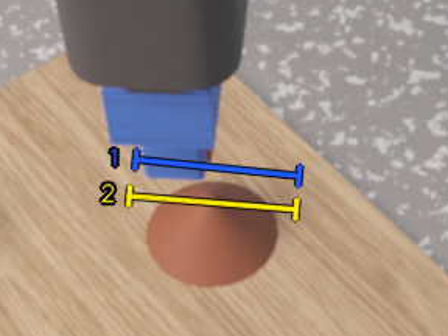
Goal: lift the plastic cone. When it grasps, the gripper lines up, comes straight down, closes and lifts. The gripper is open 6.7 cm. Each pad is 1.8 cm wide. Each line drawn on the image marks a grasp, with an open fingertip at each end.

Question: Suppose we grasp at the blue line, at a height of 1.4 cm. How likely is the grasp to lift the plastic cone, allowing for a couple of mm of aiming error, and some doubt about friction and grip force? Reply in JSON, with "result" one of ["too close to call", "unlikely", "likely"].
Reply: {"result": "unlikely"}
